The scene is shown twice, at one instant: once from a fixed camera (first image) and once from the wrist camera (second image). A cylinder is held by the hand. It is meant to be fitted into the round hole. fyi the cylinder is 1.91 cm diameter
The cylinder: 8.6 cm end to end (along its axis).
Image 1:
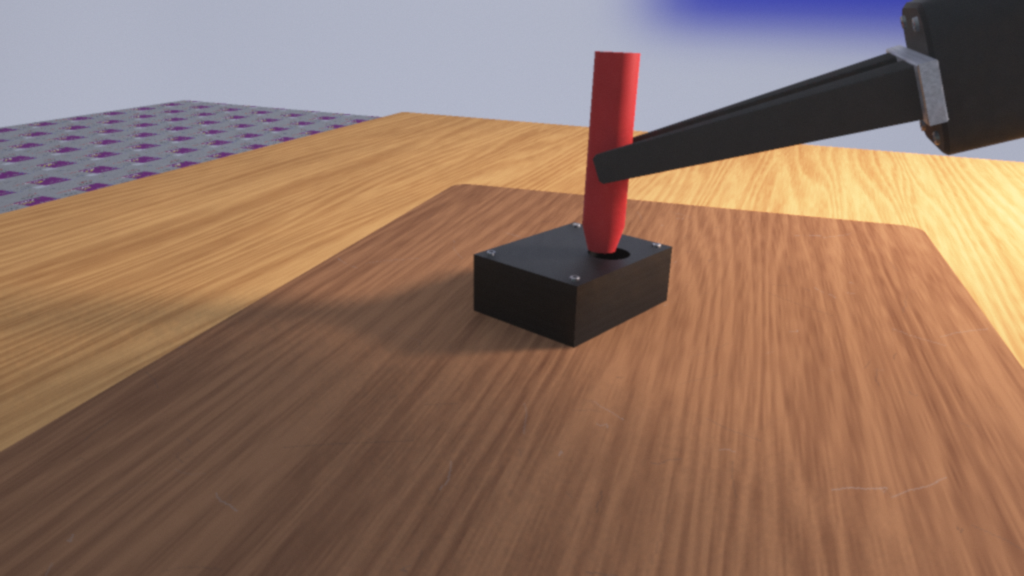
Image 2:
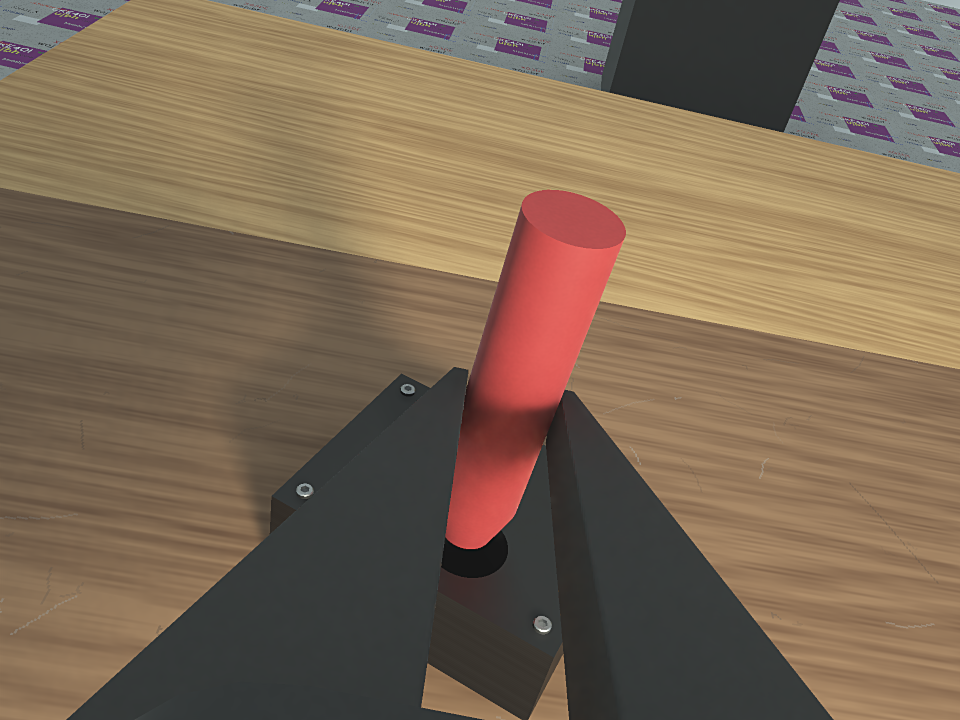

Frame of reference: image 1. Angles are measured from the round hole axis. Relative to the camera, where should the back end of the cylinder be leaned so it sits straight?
Toward the camera
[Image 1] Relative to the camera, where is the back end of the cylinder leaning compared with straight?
Away from the camera
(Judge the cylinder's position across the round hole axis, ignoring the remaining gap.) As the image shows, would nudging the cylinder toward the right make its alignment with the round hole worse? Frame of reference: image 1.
No
